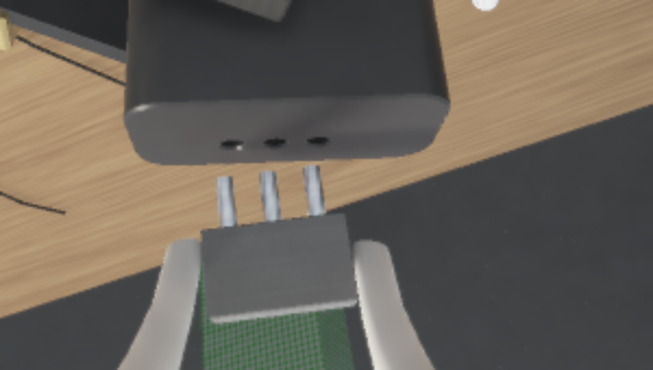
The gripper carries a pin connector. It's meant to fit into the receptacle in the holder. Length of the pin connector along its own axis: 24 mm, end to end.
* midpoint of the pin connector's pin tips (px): [267, 173]
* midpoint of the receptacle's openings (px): [275, 143]
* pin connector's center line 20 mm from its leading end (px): [280, 285]
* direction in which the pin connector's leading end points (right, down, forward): [-0.11, -0.91, 0.40]
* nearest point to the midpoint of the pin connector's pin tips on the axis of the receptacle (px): [276, 172]
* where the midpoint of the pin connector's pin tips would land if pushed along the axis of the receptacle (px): [265, 144]
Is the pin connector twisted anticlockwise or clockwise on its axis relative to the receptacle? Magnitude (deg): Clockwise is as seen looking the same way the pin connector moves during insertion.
anticlockwise, 4°
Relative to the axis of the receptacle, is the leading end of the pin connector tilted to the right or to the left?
left
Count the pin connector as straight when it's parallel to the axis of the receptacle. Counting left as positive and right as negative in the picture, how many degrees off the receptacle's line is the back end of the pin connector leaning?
-4°
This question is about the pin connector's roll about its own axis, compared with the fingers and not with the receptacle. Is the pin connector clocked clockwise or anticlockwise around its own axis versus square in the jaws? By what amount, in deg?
anticlockwise, 3°
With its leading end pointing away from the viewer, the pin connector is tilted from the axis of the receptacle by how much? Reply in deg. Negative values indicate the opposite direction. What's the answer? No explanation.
-4
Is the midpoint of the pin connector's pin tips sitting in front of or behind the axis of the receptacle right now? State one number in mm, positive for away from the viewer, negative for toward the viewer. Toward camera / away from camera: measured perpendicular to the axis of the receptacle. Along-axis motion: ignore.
0.1
